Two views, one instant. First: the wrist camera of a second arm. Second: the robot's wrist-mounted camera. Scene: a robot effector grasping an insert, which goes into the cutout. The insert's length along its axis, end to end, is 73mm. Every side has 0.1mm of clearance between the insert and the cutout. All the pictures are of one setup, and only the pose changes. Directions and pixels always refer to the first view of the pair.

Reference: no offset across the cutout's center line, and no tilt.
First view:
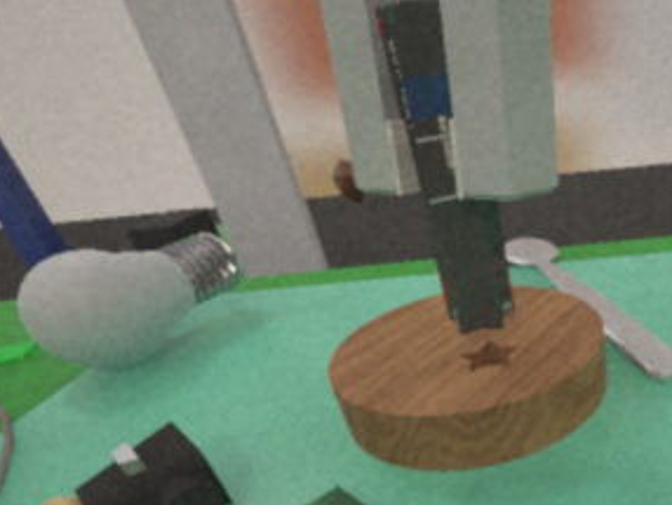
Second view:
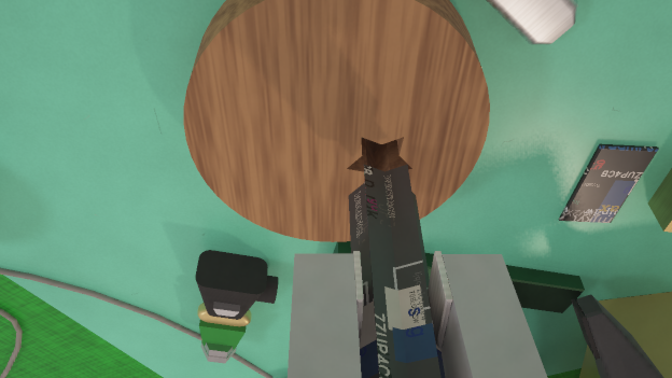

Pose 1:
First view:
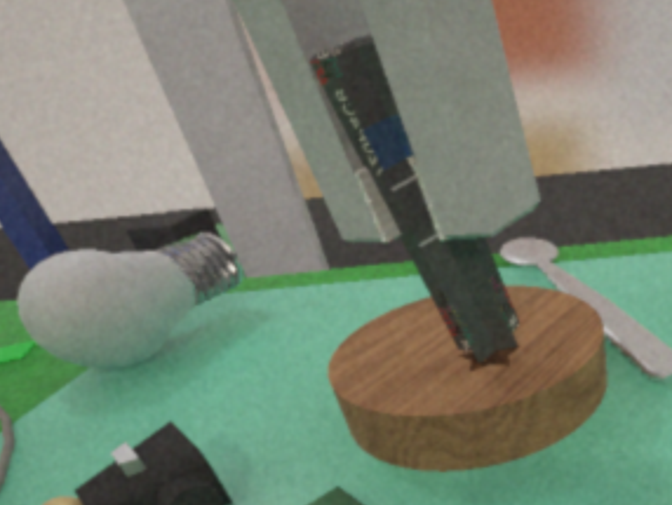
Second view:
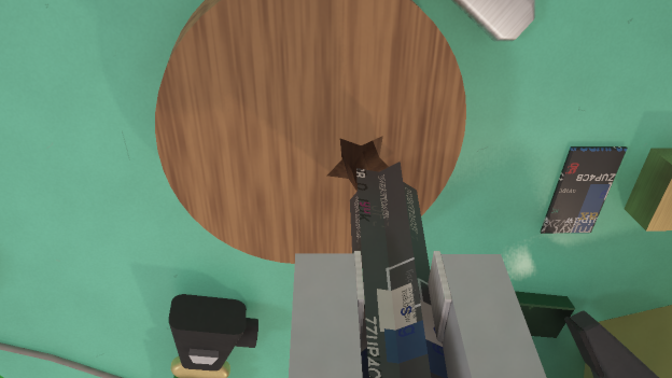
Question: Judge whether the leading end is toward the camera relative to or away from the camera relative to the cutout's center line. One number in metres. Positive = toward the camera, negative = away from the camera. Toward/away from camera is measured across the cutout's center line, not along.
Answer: 0.0058
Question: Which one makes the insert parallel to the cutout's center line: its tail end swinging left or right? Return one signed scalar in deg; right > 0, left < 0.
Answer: 12
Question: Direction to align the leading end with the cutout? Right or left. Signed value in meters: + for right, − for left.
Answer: -0.0015
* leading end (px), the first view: (492, 343)
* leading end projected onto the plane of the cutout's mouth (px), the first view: (497, 364)

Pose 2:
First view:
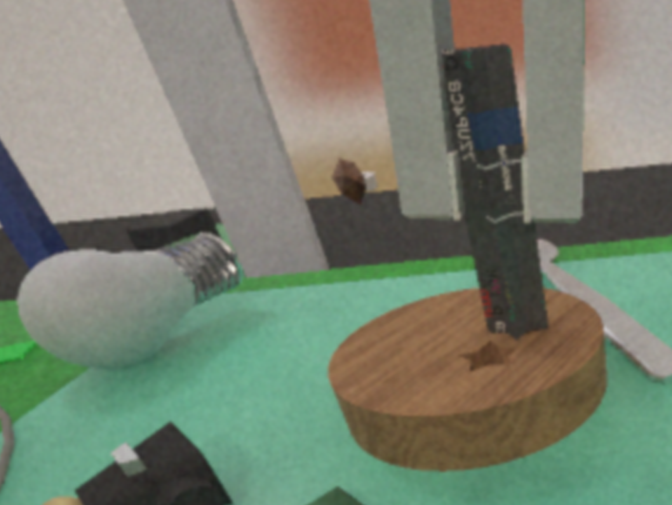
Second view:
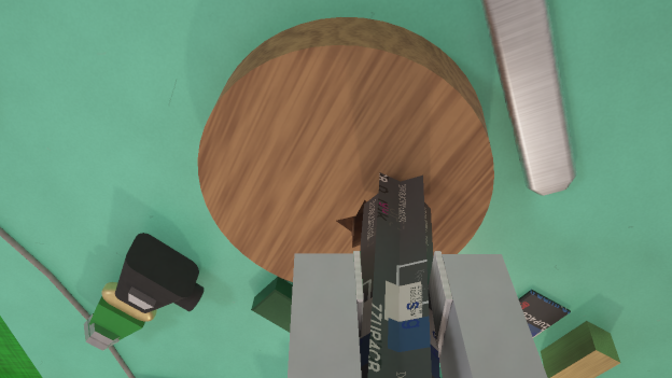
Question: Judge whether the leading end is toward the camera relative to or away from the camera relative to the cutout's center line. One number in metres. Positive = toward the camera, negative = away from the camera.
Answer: -0.0114
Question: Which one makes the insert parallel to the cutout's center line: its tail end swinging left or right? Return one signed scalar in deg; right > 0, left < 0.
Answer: 0
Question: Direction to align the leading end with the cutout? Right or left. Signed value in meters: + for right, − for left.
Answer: -0.0103
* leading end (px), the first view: (520, 327)
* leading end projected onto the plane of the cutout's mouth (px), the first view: (520, 333)

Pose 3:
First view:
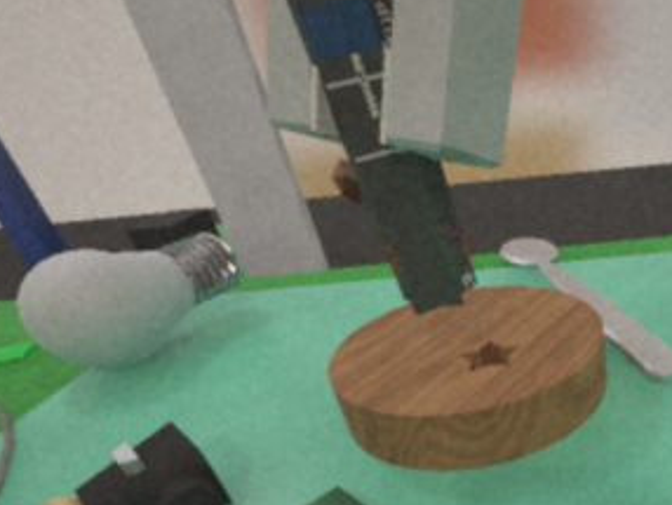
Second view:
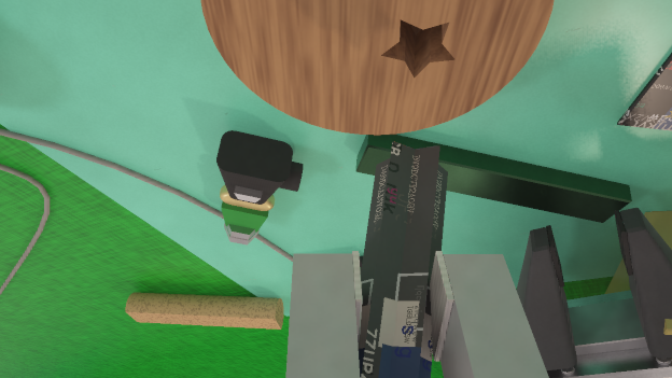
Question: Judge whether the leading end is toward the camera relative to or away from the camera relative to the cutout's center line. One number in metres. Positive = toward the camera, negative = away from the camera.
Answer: 0.0116
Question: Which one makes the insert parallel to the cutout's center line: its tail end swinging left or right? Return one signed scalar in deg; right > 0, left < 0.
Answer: 5
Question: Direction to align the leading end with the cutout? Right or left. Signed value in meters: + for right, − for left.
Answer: 0.0092
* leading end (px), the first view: (441, 298)
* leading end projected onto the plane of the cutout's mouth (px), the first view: (461, 381)

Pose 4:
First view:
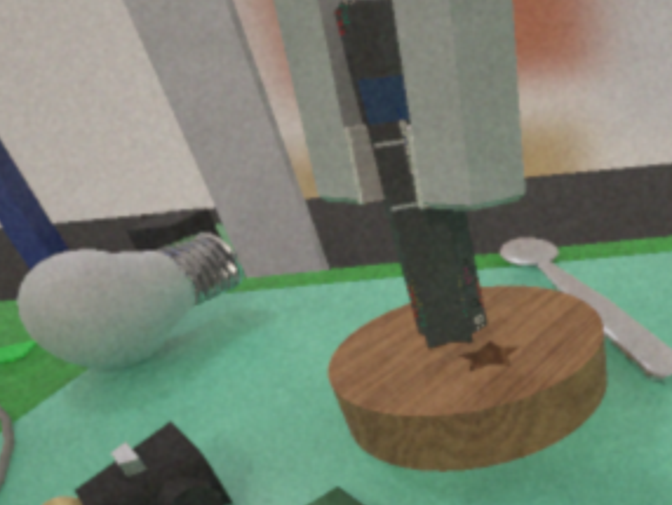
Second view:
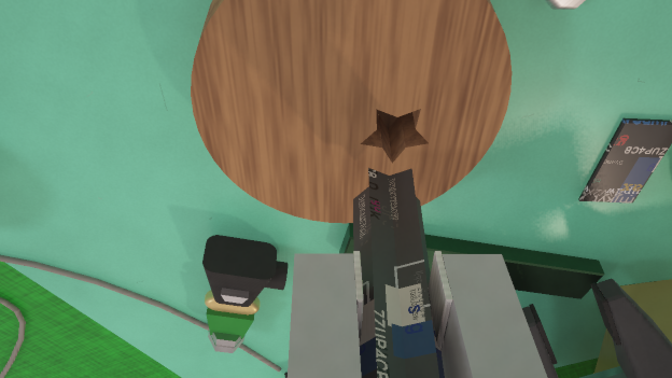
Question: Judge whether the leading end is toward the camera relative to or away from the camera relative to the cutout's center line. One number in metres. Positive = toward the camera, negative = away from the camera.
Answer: 0.0062
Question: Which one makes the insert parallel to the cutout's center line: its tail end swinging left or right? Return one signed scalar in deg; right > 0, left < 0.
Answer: 0
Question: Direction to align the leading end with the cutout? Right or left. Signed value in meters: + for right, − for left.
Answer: 0.0087
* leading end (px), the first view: (453, 336)
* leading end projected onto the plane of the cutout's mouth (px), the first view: (461, 371)

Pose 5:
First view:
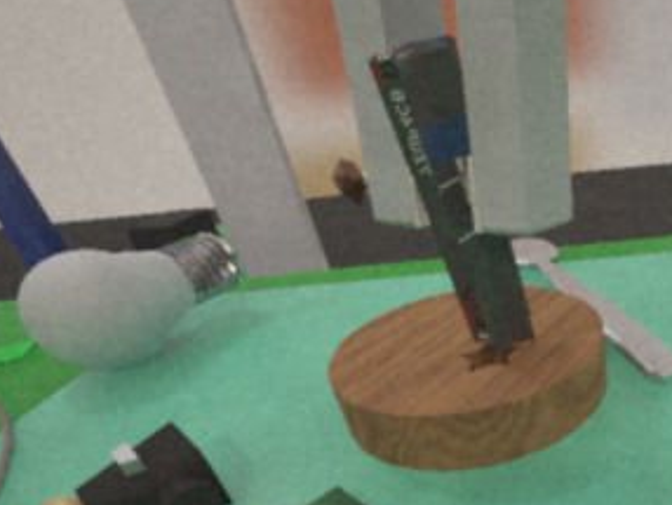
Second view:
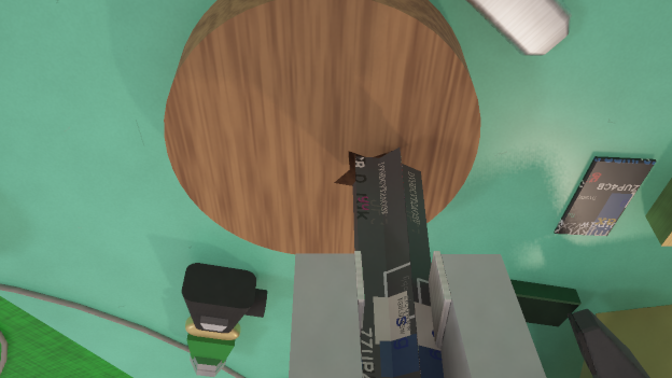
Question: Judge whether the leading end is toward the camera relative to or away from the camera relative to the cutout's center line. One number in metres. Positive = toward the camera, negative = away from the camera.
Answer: -0.0019
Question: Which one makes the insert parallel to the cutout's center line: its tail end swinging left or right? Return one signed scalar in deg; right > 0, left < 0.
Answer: 7
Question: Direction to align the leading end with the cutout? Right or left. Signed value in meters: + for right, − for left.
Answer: -0.0062
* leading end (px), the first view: (507, 335)
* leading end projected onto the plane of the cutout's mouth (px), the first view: (510, 349)
